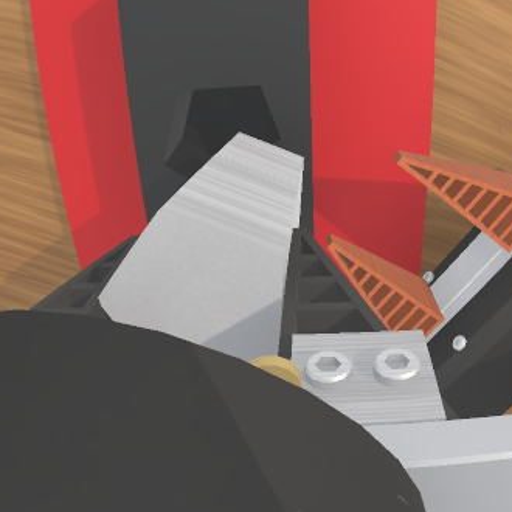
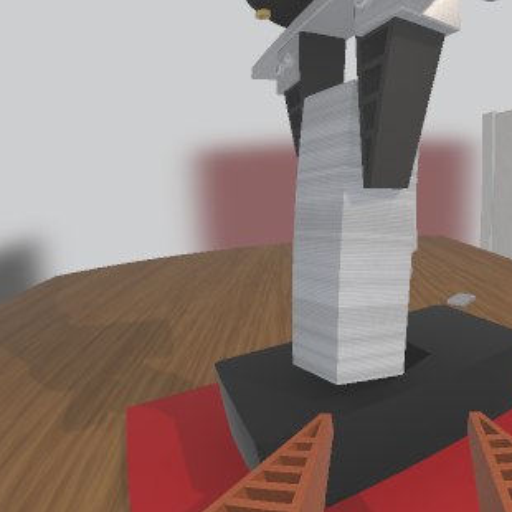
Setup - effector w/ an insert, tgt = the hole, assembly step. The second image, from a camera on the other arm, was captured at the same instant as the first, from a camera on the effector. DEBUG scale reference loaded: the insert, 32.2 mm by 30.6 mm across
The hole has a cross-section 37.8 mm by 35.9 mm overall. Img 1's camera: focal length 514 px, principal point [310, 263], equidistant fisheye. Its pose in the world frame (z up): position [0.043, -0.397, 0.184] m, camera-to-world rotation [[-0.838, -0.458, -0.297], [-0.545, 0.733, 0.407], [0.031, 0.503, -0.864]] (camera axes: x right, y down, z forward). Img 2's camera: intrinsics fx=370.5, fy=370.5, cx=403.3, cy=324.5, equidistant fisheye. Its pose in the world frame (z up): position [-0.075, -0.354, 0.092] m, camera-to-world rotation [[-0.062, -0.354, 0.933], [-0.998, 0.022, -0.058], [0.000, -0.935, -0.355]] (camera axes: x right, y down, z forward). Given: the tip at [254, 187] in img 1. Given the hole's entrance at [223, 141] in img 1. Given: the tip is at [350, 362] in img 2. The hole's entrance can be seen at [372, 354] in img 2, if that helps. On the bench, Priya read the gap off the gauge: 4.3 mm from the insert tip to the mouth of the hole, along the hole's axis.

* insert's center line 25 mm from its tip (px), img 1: [242, 212]
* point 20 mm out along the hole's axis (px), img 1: [214, 163]
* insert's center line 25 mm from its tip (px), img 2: [353, 278]
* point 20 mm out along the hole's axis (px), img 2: [370, 297]
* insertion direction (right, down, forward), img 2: [0.00, 0.93, 0.36]
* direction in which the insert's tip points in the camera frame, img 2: [-0.07, 0.97, 0.24]
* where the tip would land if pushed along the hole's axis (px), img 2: [351, 375]
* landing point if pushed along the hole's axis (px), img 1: [255, 182]
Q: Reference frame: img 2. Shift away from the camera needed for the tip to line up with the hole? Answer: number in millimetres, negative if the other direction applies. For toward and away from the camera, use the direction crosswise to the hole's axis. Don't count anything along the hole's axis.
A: +14.2
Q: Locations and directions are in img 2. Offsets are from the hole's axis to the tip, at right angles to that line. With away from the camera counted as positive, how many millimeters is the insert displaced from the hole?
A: -14.2 mm
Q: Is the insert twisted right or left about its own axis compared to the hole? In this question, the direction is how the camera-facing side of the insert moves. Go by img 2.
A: left
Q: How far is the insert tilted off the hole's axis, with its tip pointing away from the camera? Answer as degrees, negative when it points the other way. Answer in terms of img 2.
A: -6
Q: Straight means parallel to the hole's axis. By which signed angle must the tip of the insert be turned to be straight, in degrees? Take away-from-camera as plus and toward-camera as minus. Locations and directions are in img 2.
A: +6°
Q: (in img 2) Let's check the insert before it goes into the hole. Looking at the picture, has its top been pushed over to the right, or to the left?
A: Right
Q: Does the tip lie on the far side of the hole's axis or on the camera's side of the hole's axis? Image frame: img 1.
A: far side
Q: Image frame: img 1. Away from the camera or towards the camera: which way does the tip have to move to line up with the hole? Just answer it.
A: towards
